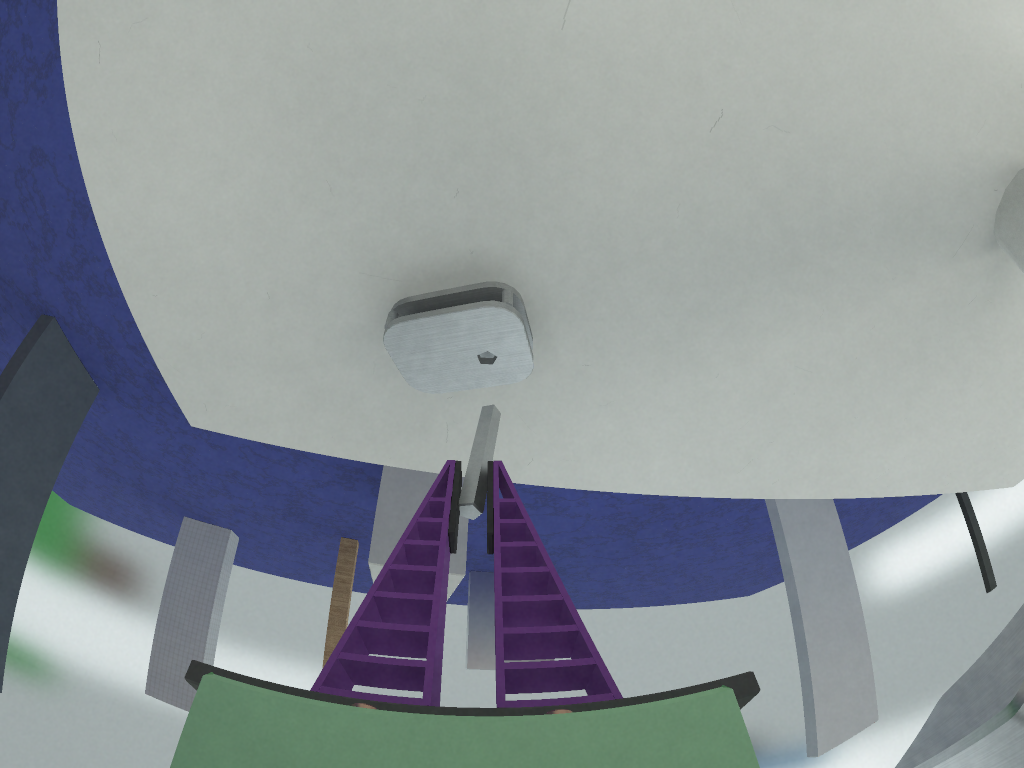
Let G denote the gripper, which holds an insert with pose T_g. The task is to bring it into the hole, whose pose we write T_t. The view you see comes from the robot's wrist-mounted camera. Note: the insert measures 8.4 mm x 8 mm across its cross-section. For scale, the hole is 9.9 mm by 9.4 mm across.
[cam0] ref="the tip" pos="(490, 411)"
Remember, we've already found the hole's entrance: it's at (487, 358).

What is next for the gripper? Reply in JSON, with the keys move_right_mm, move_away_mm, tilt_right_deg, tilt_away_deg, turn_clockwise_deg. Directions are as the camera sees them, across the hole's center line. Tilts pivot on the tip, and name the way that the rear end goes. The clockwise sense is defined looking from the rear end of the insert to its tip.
{"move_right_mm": -2.8, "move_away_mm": 5.8, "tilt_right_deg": 6, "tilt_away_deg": 20, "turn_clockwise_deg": -15}
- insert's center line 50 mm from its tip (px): (472, 497)
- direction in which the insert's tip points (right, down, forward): [0.08, -0.50, 0.86]
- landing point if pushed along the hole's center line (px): (493, 350)
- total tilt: 21°
